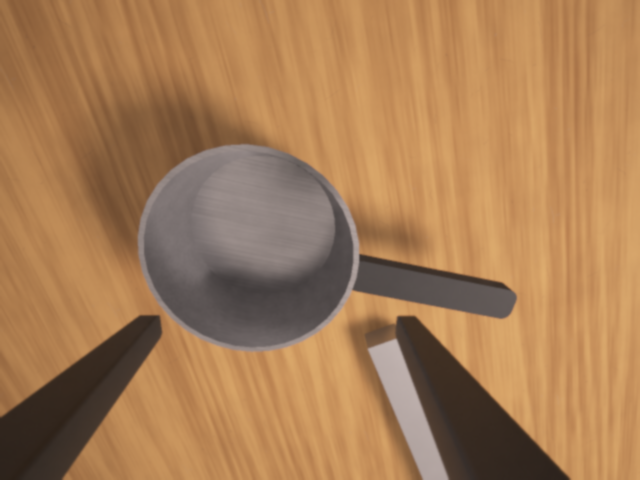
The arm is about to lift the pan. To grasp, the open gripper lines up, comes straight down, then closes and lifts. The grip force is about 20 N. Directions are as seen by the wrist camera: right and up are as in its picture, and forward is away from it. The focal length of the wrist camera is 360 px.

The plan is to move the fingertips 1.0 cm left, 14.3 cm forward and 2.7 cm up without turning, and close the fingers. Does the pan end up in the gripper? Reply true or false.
false

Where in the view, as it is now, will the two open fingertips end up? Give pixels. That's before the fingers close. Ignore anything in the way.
(237, 236) and (338, 237)

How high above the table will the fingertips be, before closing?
4.5 cm

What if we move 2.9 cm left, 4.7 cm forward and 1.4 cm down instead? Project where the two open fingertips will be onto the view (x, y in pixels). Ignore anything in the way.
(141, 331) and (305, 332)

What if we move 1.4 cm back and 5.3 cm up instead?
(136, 130) and (407, 133)
